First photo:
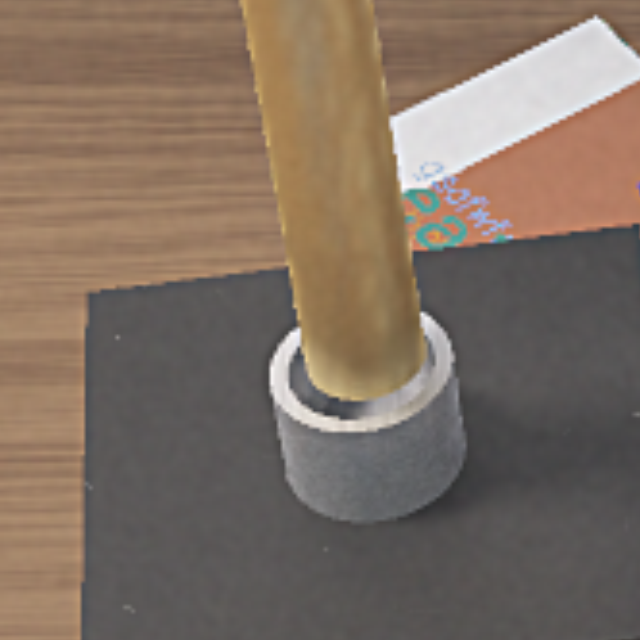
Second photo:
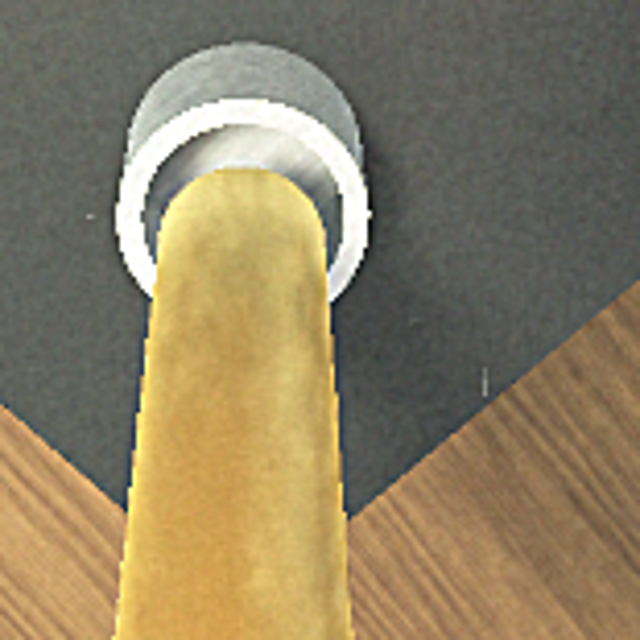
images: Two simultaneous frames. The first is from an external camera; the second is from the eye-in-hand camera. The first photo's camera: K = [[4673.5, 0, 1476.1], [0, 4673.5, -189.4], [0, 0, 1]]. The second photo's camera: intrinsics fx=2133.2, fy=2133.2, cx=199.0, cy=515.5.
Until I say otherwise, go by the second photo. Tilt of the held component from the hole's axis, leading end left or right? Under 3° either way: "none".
none
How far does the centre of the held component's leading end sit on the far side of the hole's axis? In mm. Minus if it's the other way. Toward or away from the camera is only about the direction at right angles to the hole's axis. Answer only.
+1.0
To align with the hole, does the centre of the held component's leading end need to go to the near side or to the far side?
Near side
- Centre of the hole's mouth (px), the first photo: (361, 366)
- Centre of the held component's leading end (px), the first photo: (366, 357)
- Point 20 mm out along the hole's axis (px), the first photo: (336, 218)
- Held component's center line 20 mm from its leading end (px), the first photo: (341, 208)
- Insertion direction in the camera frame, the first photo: [-0.04, 0.77, 0.64]
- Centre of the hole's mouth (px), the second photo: (242, 220)
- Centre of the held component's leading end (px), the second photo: (241, 245)
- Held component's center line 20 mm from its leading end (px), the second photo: (238, 370)
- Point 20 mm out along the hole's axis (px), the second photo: (240, 341)
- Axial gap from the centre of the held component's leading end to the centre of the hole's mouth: 1.9 mm
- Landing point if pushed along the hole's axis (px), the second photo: (241, 234)
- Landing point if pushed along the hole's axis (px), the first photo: (368, 371)
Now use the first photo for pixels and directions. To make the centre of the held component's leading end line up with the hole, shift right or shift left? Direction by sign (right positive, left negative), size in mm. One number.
-0.6
